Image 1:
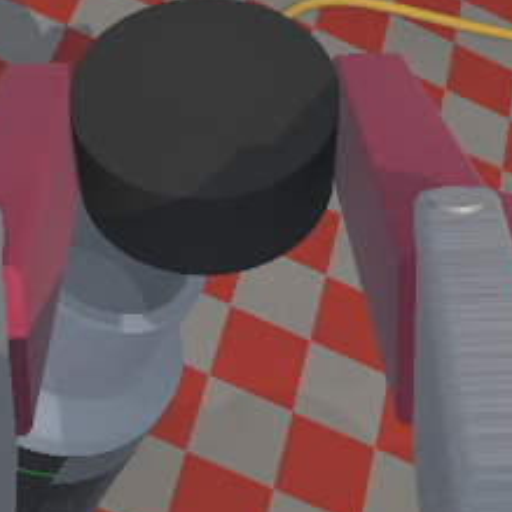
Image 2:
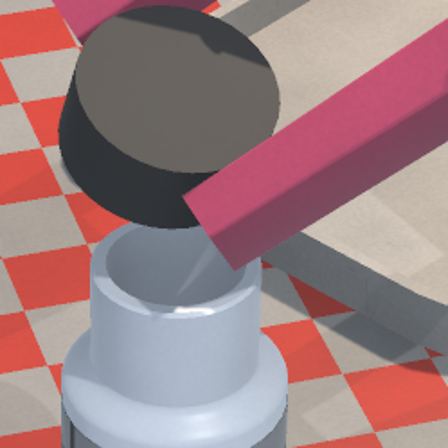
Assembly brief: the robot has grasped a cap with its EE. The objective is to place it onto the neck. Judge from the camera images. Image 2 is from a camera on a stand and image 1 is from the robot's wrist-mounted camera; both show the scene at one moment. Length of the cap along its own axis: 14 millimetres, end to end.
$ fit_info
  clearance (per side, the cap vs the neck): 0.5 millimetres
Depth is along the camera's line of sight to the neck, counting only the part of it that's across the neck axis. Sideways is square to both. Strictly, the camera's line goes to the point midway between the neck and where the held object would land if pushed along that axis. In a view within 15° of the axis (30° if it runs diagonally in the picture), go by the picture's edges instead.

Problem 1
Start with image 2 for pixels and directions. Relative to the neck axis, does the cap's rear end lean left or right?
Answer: right

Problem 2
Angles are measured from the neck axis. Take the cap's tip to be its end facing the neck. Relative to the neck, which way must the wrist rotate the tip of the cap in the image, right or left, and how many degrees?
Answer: Right, 12 degrees

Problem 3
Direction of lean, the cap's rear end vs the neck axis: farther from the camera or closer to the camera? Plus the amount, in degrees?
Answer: closer, 19°

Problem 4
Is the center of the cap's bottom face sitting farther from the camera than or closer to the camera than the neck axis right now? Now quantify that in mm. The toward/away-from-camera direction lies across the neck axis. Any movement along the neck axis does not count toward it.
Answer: farther, 5.1 mm

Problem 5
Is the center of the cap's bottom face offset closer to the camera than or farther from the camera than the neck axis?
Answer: farther
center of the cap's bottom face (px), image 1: (206, 173)
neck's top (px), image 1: (113, 243)
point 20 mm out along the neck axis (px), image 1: (167, 145)
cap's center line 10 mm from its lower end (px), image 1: (204, 116)
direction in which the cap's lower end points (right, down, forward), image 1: [0.02, 0.63, 0.78]
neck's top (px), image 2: (175, 262)
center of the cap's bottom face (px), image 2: (157, 145)
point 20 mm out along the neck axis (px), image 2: (177, 150)
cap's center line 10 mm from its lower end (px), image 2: (172, 104)
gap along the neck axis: 17.3 mm
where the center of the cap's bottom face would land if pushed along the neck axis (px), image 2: (156, 242)
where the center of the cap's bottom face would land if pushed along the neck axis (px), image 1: (157, 254)
